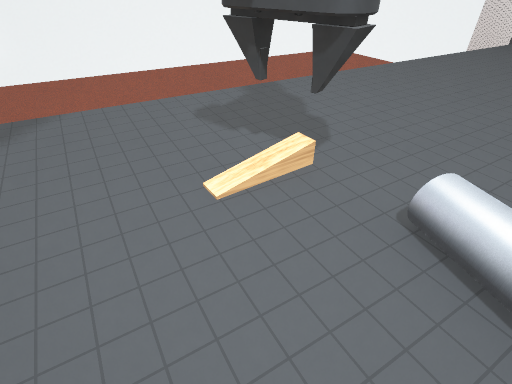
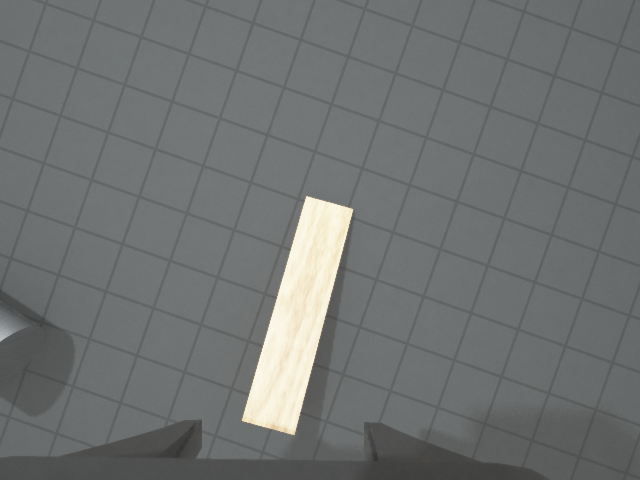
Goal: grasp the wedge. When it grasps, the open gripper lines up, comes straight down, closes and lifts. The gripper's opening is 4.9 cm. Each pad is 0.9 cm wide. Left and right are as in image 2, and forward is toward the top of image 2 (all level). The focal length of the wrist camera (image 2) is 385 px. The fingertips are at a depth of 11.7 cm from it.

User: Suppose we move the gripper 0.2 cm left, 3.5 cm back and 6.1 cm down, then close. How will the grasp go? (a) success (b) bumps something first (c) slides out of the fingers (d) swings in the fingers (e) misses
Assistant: e
